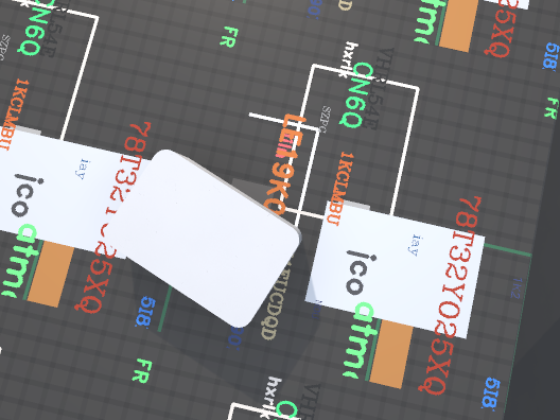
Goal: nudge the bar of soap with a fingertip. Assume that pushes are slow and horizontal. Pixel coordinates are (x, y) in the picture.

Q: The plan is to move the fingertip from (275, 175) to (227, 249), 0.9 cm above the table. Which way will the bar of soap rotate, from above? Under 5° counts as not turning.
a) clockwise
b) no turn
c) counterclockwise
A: a
